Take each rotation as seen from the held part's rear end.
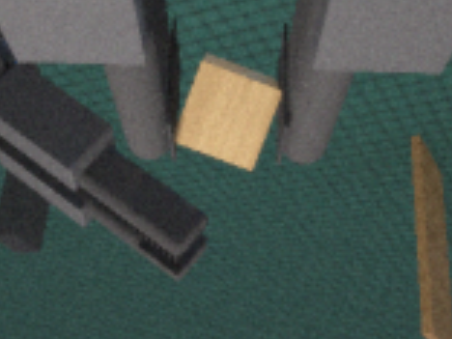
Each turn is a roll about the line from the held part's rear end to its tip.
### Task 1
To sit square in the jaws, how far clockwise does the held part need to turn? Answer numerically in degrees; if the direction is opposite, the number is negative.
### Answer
-19
